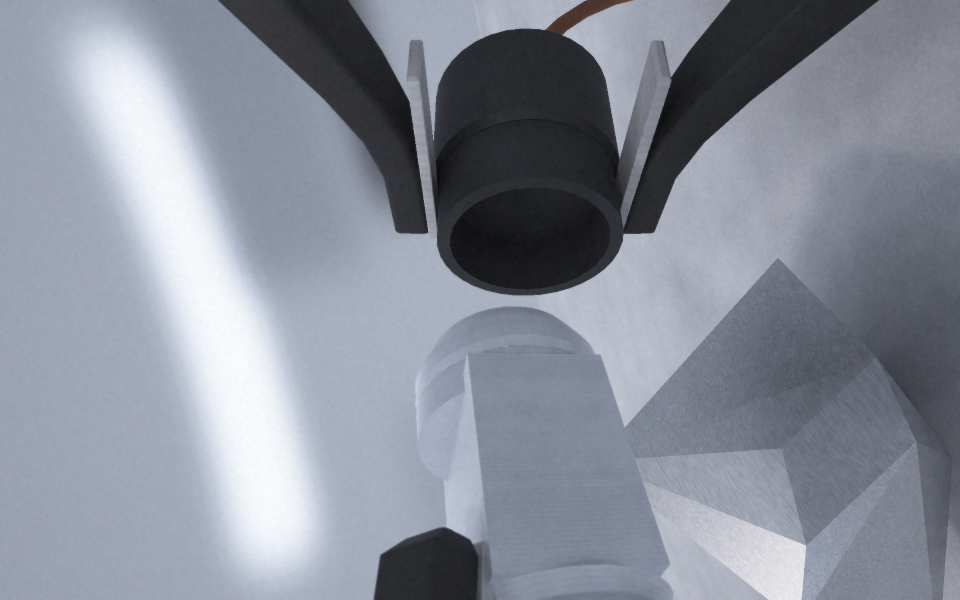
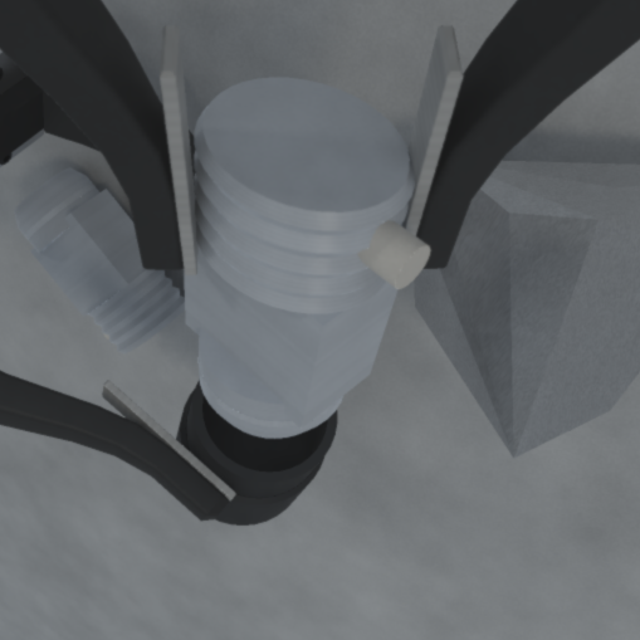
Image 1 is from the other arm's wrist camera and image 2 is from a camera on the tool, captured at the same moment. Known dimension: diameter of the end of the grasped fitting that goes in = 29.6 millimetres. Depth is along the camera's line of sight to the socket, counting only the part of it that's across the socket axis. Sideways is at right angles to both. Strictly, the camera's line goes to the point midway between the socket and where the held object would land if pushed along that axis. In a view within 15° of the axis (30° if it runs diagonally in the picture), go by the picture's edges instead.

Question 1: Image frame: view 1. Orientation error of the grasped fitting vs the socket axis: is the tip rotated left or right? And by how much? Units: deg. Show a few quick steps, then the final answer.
Tip at (503, 358)
30 mm back along its center line: (532, 528)
If it were straight, that would be at (508, 546)
The difference has a component of 25.1 px right
At about 7.3 px/mm, that's 25.1 / 7.3 = 3.4 mm
Its rear end leans asin(3.4 / 30) = 7° that way, so its tip points left
=> left, 7°
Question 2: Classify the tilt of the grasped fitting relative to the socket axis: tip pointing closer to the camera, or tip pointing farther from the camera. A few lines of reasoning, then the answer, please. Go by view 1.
If it were straight, the grasped fitting would be seen about 62° from end-on
It's seen about 50° from end-on
Its rear end leans 62 - 50 = 12° closer to the camera, so its tip points farther from the camera
=> farther
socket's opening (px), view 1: (529, 243)
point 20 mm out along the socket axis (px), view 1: (535, 335)
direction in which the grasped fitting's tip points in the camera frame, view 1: [-0.12, -0.70, 0.70]
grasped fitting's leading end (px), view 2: (271, 387)
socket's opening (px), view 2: (265, 410)
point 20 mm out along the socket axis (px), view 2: (283, 377)
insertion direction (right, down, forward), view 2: [-0.18, 0.40, 0.90]
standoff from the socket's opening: 24.4 mm
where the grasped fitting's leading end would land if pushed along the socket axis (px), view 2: (251, 426)
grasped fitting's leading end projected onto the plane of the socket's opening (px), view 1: (500, 244)
